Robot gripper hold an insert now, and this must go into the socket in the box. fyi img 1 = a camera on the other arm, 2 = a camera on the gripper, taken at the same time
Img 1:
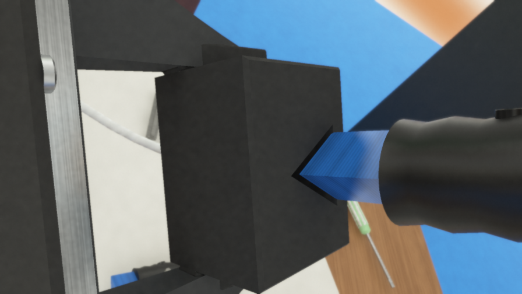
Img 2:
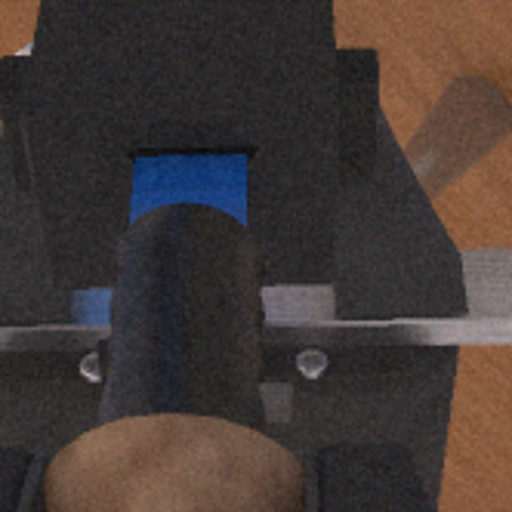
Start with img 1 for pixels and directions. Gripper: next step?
It's lined up and straight, so guide it straight in.
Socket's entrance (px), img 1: [321, 168]
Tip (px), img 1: [322, 168]
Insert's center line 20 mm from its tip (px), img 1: [424, 172]
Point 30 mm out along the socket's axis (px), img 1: [493, 175]
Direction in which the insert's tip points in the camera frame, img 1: [-0.73, 0.01, 0.68]
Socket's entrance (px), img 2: [193, 179]
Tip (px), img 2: [193, 179]
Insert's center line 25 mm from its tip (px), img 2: [187, 316]
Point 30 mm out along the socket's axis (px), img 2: [185, 346]
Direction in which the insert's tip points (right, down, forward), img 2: [0.01, -0.73, 0.69]
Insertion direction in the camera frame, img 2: [0.01, -0.73, 0.69]
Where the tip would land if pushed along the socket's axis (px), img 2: [193, 179]
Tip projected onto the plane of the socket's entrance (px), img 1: [321, 168]
